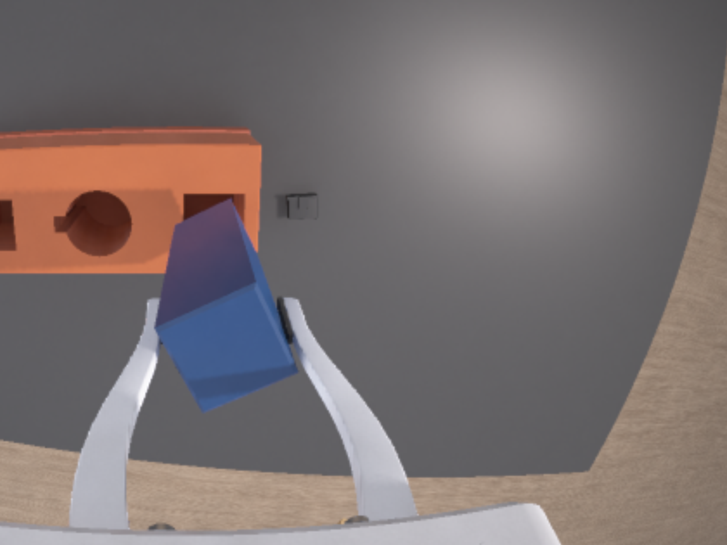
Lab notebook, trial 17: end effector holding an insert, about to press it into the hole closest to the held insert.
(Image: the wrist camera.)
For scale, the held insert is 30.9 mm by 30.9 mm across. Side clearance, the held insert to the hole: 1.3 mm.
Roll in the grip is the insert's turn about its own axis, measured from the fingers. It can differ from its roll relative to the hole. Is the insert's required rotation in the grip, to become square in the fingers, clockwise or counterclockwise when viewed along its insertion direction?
Clockwise

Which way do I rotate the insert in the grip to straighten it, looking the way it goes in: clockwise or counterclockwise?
clockwise

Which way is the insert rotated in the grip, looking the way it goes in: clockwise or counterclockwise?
counterclockwise

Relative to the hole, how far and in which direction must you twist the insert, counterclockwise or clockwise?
Twist it 27° clockwise.

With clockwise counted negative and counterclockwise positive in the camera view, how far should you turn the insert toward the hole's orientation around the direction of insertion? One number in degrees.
-27°

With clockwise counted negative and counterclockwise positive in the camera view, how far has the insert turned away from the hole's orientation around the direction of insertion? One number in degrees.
+27°

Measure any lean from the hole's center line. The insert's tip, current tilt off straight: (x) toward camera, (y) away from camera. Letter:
y
